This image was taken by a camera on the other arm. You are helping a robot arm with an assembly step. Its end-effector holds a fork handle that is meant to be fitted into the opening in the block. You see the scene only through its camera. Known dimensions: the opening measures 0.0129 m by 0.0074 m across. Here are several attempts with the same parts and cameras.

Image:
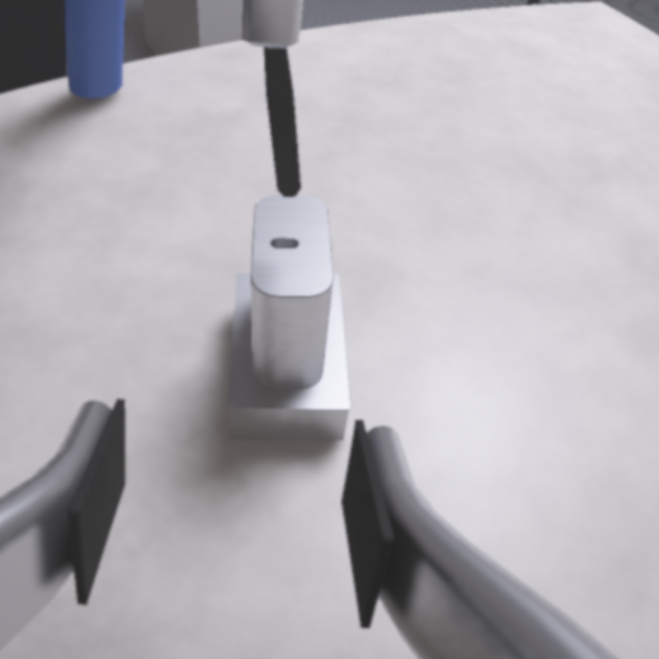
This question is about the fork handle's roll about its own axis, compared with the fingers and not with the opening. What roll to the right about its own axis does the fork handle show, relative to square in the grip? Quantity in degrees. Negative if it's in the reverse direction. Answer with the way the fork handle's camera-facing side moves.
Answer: -1
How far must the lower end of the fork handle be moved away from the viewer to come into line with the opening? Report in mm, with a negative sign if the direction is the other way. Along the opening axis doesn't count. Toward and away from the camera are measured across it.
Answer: 0.0
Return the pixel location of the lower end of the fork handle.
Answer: (289, 194)
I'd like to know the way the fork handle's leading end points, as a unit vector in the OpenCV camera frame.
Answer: [0.08, 0.58, 0.81]

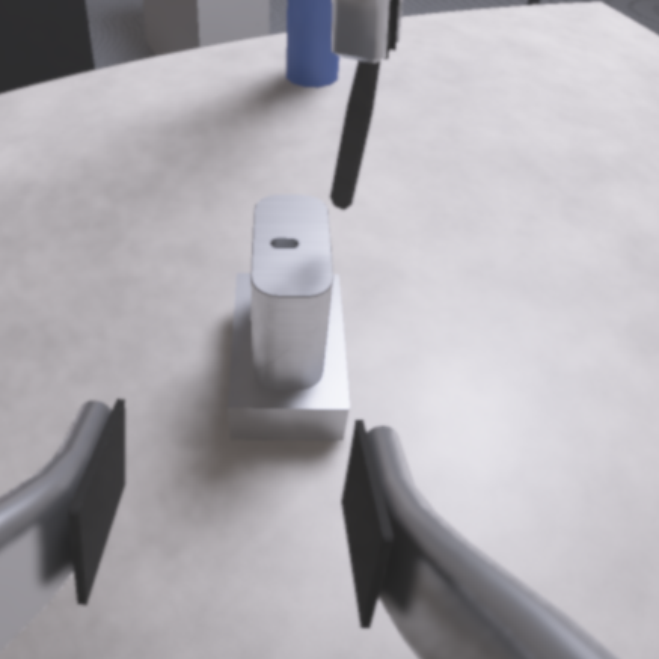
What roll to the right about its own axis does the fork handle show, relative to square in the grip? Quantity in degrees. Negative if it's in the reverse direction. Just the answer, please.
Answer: -3
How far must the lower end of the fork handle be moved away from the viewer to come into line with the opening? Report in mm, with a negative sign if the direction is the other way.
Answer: -2.0
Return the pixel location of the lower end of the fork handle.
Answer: (339, 206)
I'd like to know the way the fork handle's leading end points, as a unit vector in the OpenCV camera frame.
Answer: [-0.07, 0.58, 0.81]

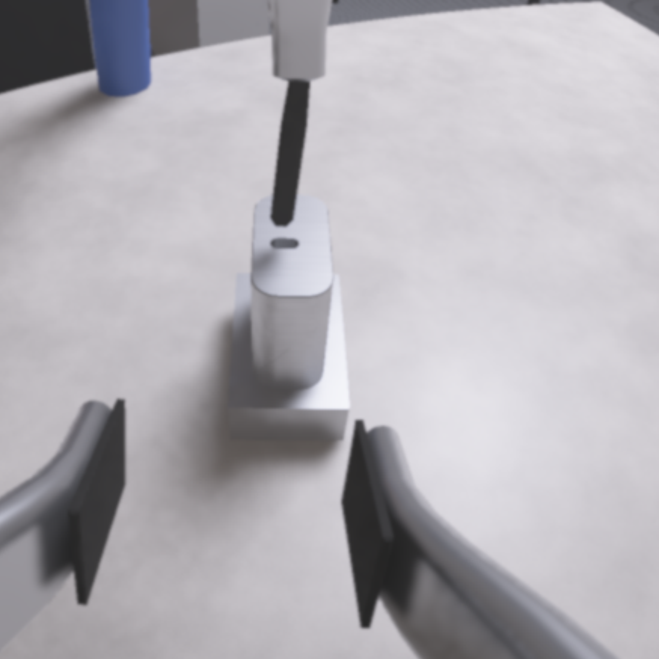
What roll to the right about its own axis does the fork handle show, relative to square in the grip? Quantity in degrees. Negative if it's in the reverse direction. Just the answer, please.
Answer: 0
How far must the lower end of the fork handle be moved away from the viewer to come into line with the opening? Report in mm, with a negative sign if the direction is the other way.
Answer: -0.7
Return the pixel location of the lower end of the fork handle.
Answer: (281, 224)
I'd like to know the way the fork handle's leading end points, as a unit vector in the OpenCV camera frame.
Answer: [-0.09, 0.63, 0.77]
